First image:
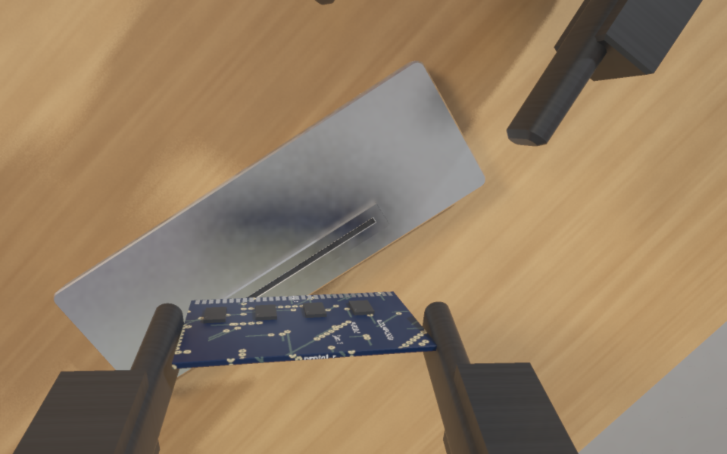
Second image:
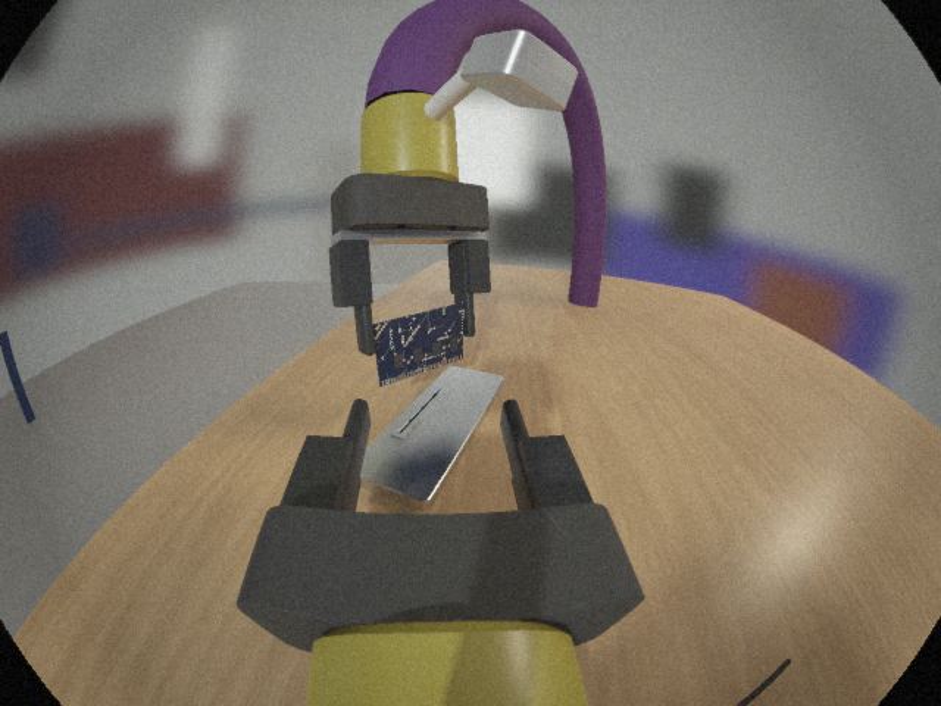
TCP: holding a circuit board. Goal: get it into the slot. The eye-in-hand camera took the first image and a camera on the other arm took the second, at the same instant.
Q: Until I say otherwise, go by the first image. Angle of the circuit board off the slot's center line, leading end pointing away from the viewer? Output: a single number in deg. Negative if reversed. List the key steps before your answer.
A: If it were straight, the circuit board would be seen about 23° from end-on
It's seen about 20° from end-on
Its rear end leans 23 - 20 = 3° toward the viewer, so its leading end points away from the viewer
Answer: 3
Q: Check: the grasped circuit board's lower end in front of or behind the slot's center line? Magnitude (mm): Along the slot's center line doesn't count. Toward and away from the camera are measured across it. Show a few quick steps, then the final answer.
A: The first image: leading end at (296, 297), slot at (301, 266)
The second image: leading end at (423, 371), slot at (422, 408)
Let g be the gap along the axis, d the offset away from the first image's camera, and s the offset to the right in the first image
s ≈ -1.6 mm
In the first image it looks 9.9 mm out along the axis: 0.34 g + 0.94 d + 0.01 s = 9.9
In the second image it looks 24.7 mm out along the axis: 0.85 g + 0.46 d - 0.26 s = 24.7
Solving: g = 28.4 mm, d = 0.3 mm
Answer: 0.3 mm behind
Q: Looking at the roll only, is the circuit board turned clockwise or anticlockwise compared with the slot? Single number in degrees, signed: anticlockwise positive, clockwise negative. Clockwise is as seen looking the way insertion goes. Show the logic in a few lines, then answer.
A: Across its leading end, its midline runs from (195, 302) to (389, 293)
Matched to the slot, that would run from (214, 353) to (376, 243)
So it's rolled about 34° clockwise
Answer: -34
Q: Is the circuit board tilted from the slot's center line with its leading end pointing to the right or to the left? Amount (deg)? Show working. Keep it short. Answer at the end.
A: Leading end at (296, 297)
30 mm back along its center line: (306, 335)
If it were straight, that would be at (295, 343)
The difference has a component of 10.2 px to the right
At about 3.82 px/mm, that's 10.2 / 3.82 = 2.7 mm
Its rear end leans asin(2.7 / 30) = 5° that way, so its leading end points to the left
Answer: 5 degrees left
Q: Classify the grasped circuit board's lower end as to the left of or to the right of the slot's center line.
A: left
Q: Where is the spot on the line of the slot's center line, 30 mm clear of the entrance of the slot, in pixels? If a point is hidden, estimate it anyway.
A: (301, 298)
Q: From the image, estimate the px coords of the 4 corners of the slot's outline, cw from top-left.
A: (228, 309), (371, 218), (374, 223), (231, 313)
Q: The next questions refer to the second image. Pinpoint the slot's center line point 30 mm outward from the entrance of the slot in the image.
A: (421, 370)
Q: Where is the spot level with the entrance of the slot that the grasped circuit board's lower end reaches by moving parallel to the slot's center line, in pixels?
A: (423, 407)
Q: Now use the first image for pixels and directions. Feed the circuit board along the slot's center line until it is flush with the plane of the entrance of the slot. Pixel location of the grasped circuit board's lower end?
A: (296, 267)
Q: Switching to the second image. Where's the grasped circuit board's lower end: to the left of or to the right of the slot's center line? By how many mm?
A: 1.3 mm right
